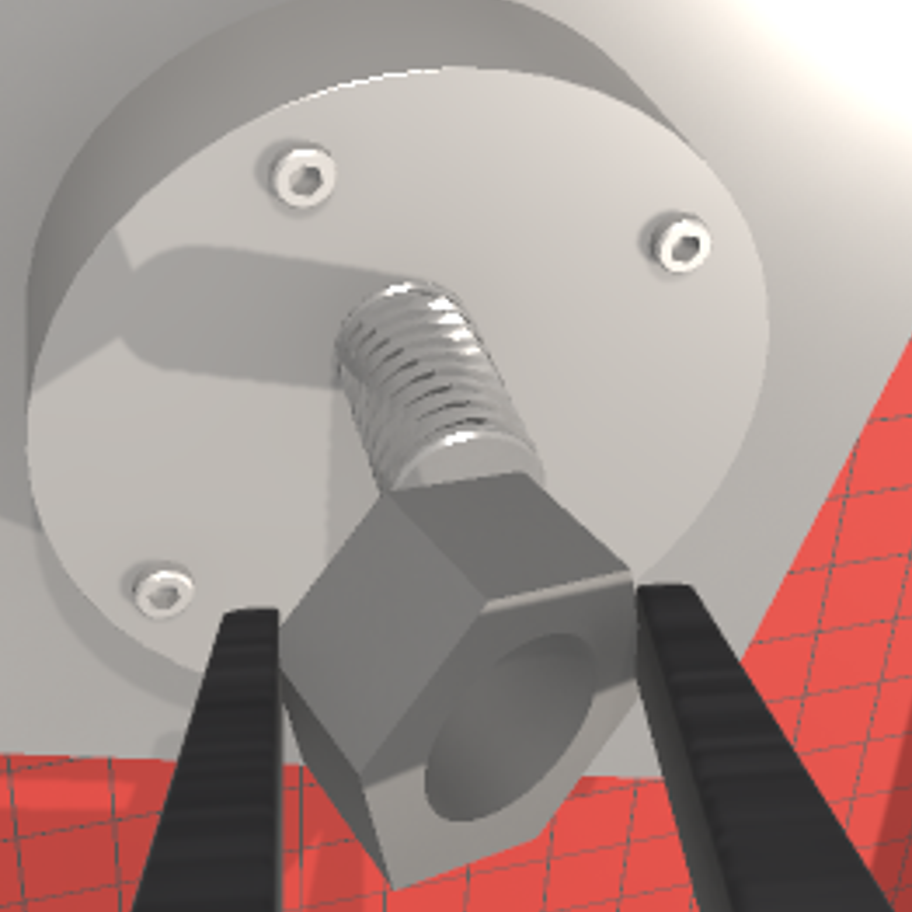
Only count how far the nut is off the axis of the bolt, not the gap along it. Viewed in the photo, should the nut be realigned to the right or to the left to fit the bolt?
Right
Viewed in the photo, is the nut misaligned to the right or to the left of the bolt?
Left
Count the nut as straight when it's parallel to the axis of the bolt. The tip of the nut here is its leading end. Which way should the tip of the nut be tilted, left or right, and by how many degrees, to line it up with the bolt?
Right, 19.9 degrees
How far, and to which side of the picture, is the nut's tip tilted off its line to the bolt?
19.9° to the left
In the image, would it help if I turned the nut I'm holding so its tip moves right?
Yes
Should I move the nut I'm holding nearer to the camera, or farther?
I should move it farther.
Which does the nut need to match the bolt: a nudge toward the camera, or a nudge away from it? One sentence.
It needs a nudge away from the camera.
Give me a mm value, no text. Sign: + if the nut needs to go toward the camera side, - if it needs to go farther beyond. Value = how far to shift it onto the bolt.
-4
